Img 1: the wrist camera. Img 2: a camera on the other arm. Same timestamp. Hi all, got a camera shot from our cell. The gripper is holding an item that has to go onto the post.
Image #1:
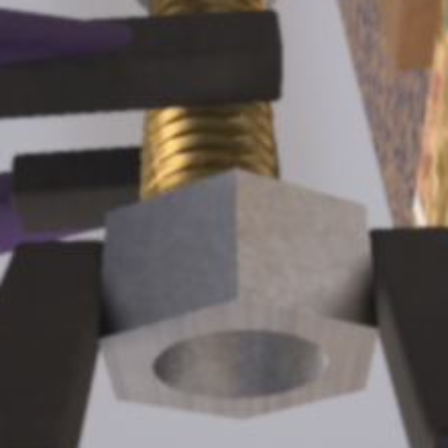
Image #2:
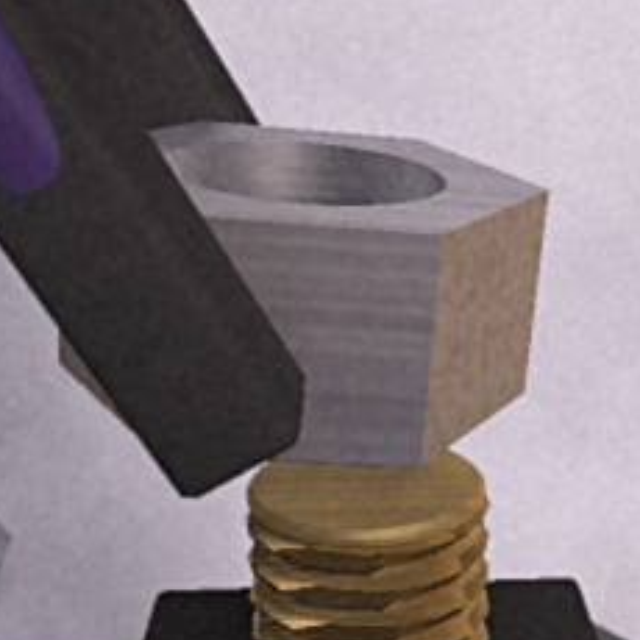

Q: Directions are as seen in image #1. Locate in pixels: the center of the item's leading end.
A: [237, 244]
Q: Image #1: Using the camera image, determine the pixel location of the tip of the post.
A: [210, 226]
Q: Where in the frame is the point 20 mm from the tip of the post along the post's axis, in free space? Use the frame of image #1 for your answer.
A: [211, 391]
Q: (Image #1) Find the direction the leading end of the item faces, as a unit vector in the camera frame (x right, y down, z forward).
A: [-0.06, -0.82, 0.57]
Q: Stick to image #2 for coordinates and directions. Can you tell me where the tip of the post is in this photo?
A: [366, 479]
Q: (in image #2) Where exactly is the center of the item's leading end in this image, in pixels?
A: [296, 382]
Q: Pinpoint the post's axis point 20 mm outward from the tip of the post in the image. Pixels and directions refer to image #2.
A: [357, 164]
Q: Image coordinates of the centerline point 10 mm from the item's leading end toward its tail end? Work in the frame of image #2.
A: [303, 229]
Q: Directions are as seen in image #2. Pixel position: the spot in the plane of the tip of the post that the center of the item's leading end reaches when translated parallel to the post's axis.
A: [300, 462]
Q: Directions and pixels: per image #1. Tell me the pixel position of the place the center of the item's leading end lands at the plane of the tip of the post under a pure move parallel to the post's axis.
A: [236, 201]
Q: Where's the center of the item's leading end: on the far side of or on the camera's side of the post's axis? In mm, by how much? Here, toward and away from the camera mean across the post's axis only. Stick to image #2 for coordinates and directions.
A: 3.2 mm to the far side
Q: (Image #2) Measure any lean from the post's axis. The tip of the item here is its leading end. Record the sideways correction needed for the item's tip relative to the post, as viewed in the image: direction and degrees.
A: Right, 5°
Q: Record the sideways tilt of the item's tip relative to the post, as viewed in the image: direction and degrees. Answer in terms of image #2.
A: Left, 5°
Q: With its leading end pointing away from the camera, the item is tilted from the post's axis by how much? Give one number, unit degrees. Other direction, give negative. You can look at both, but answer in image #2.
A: 1
